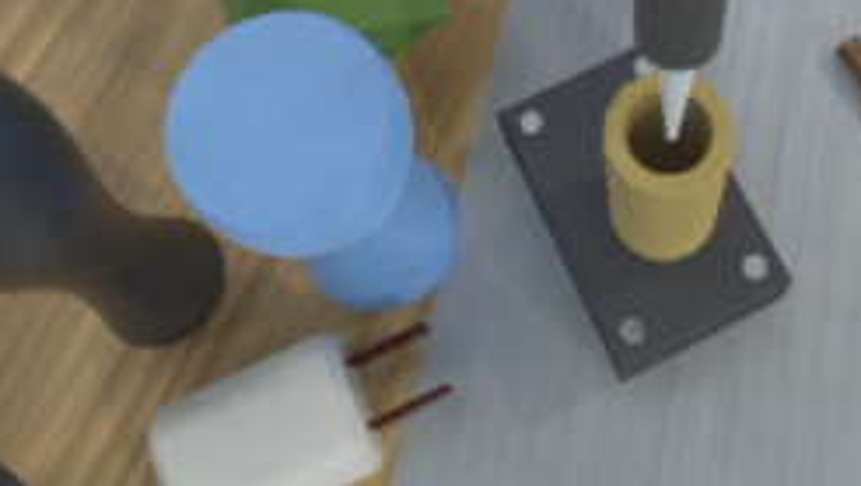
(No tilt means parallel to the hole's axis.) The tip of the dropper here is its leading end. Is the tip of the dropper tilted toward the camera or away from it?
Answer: toward
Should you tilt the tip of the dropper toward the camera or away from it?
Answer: away
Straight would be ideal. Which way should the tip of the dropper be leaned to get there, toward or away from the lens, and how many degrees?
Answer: Away from the lens, 3°
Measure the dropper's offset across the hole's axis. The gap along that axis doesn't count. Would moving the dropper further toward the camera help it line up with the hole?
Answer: No
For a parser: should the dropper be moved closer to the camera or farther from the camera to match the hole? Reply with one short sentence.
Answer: It should be moved farther from the camera.
